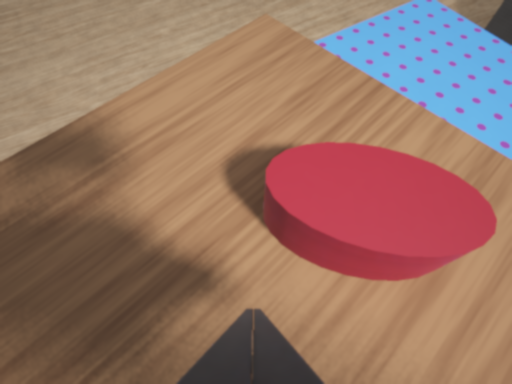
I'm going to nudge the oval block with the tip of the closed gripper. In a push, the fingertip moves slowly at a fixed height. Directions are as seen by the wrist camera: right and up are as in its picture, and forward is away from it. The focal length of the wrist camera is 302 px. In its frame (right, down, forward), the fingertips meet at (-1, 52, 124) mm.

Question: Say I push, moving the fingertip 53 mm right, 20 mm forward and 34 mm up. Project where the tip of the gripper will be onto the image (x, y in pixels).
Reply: (365, 228)

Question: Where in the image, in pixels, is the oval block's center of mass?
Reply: (362, 212)

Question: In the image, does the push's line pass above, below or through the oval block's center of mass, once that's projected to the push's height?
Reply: Below it

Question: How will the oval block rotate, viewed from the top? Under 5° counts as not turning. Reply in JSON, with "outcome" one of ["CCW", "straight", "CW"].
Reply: {"outcome": "CCW"}

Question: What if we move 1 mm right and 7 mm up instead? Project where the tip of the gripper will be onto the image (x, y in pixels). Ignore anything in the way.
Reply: (256, 301)

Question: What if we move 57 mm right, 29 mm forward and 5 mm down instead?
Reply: (366, 303)

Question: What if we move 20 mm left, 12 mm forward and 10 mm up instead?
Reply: (209, 284)

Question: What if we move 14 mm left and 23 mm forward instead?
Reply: (224, 298)
